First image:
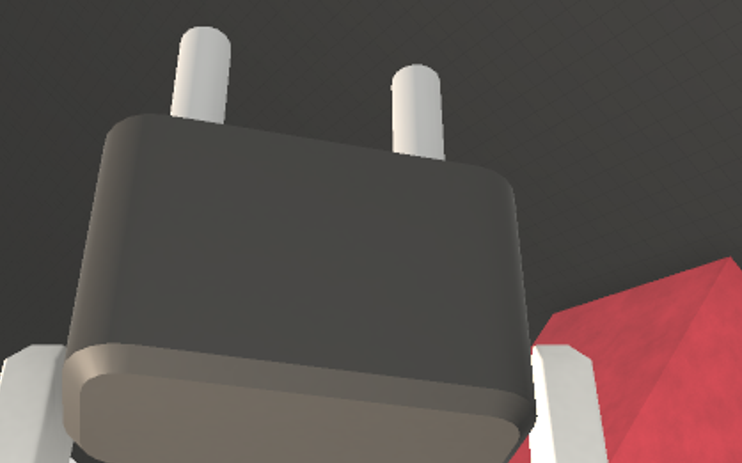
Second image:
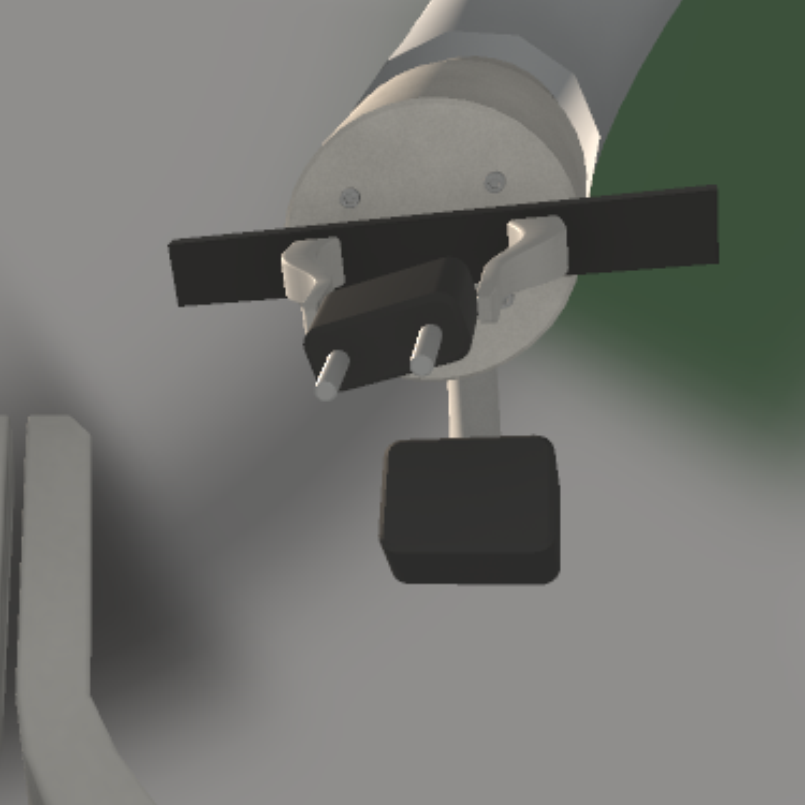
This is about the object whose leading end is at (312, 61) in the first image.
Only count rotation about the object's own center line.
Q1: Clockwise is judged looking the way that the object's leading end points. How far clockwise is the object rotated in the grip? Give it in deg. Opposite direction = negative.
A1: +12.8
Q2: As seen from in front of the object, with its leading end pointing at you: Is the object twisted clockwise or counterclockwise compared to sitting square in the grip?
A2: Counterclockwise
